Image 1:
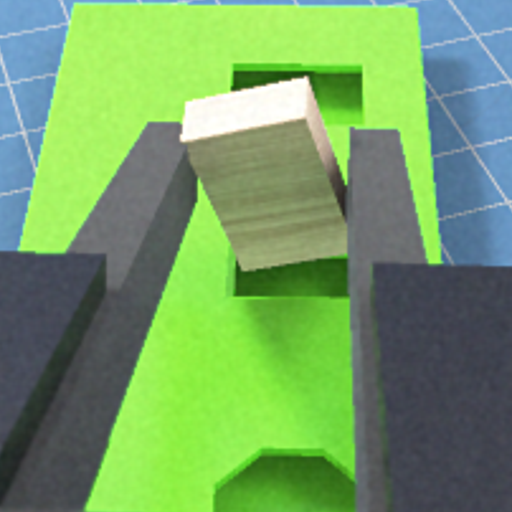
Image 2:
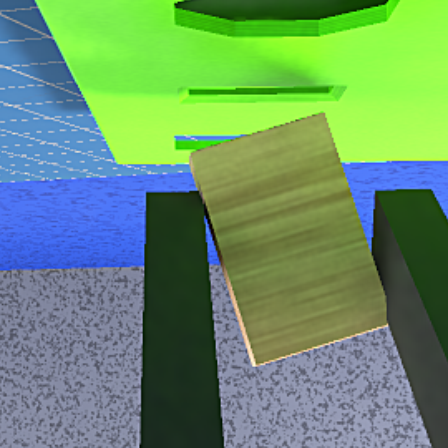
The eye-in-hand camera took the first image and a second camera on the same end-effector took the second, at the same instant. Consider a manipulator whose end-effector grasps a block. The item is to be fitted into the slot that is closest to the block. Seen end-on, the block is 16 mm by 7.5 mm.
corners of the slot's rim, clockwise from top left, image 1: [235, 249], [353, 250], [355, 293], [233, 292]

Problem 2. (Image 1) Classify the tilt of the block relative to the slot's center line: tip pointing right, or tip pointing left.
right

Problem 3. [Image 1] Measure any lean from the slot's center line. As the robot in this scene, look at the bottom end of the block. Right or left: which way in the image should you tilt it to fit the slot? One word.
left
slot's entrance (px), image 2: [260, 94]

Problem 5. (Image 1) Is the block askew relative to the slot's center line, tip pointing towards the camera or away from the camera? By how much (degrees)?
away, 2 degrees

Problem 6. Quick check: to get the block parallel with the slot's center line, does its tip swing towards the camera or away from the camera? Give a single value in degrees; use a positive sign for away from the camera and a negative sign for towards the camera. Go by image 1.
-2
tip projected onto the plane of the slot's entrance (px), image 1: [299, 266]
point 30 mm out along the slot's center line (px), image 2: [265, 355]
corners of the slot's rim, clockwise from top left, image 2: [188, 89], [337, 87], [329, 99], [188, 101]
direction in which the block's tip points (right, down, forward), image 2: [-0.29, -0.95, 0.13]
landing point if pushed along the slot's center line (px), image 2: [254, 96]
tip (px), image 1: [300, 242]

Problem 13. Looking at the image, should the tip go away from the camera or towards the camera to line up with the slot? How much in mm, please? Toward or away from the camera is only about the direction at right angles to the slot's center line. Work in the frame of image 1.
towards, 0.9 mm
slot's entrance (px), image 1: [294, 271]
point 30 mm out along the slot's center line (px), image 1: [296, 104]
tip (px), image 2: [254, 137]
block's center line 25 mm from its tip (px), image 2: [321, 344]

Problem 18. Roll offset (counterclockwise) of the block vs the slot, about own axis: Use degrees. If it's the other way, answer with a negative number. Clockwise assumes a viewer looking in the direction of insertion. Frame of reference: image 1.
-2
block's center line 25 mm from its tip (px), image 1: [244, 109]

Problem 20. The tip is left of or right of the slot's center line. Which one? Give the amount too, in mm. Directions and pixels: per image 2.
left, 0.8 mm

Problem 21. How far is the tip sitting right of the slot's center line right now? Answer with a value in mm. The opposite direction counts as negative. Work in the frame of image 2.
-0.8

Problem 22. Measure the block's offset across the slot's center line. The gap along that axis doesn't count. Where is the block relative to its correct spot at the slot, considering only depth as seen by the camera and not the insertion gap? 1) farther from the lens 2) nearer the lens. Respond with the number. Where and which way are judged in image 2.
1

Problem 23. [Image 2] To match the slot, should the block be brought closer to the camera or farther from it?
Closer
